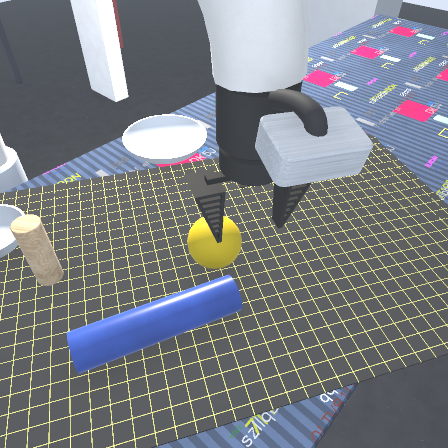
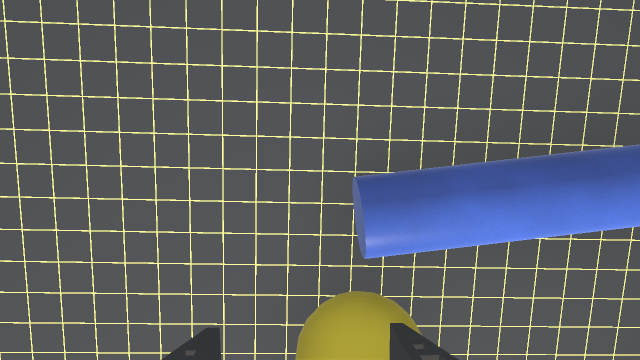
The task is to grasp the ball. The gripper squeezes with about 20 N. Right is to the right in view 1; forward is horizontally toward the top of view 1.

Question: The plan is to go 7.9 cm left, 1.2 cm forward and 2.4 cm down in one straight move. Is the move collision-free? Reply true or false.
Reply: false
